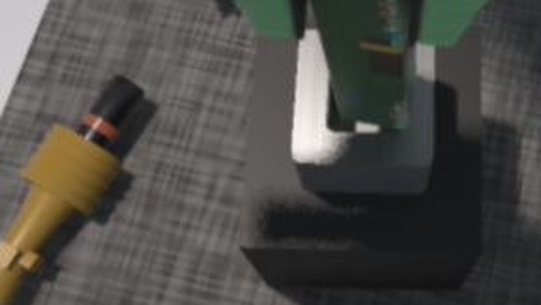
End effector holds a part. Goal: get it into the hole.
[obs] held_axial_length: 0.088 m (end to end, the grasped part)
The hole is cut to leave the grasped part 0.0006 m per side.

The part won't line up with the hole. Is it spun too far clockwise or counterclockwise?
It's spun 9° too far clockwise.

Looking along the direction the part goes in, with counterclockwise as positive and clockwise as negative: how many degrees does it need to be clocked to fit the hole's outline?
9°

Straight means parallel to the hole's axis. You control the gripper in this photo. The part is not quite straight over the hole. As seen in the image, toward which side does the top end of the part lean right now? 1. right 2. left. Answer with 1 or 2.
2

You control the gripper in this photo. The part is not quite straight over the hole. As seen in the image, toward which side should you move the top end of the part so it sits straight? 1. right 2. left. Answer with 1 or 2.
1

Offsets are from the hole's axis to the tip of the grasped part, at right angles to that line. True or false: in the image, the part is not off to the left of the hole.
True
